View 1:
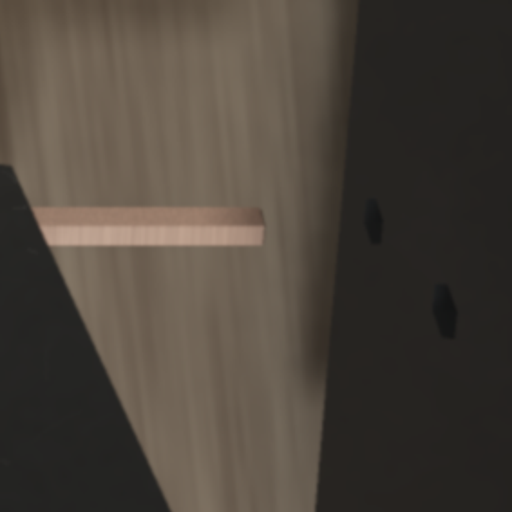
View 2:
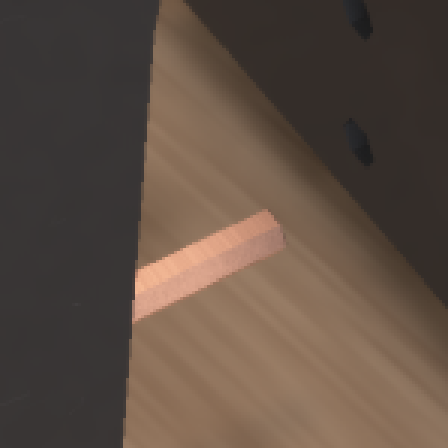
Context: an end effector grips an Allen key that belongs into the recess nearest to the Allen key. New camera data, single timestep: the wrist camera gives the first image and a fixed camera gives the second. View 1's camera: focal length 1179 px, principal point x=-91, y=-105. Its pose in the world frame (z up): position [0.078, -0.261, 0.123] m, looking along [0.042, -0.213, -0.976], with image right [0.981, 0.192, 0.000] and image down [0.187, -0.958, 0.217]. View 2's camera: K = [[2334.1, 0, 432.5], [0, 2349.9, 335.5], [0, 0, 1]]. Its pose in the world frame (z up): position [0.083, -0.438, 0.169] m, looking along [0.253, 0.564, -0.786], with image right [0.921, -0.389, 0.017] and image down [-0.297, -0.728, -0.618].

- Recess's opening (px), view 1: x=373, y=221
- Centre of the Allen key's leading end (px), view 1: x=260, y=226
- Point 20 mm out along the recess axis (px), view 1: x=167, y=221
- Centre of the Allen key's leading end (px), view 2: x=275, y=229
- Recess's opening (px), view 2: x=358, y=143
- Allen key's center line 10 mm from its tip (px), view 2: x=175, y=278
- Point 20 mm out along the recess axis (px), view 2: x=160, y=238
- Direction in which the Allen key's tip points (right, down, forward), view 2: [0.83, -0.43, 0.36]
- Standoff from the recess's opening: 10.0 mm
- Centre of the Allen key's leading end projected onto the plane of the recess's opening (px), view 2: x=371, y=182
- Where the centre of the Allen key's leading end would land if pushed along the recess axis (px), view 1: x=359, y=226

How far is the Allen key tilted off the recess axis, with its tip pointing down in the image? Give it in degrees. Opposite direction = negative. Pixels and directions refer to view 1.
0

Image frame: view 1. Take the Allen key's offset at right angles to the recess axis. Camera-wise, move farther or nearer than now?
Nearer

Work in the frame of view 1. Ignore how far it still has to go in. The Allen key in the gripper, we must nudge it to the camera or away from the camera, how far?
To the camera, 3.7 mm.

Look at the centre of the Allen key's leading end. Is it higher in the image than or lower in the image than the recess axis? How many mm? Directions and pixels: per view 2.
3.6 mm lower
